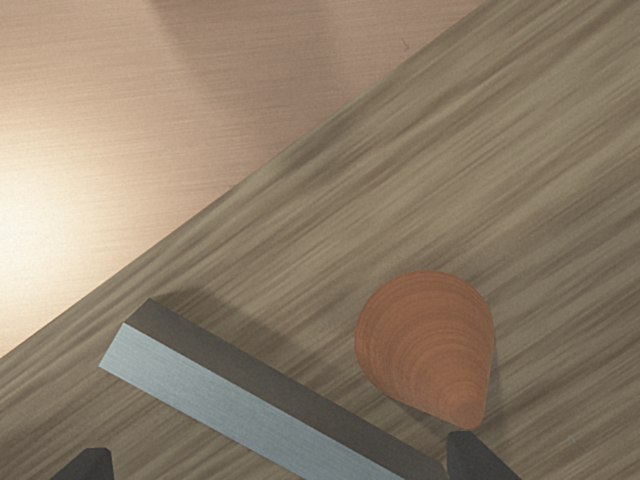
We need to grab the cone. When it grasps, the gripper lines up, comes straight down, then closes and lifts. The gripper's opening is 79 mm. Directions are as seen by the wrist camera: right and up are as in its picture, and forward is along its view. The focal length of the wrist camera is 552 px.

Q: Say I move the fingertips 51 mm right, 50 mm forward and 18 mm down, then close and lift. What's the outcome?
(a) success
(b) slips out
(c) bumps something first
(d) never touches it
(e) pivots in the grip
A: d

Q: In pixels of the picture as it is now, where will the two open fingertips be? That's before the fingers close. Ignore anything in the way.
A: (325, 458) and (565, 447)

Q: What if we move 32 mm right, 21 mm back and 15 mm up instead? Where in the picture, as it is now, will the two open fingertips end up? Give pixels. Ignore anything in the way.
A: (232, 432) and (629, 414)
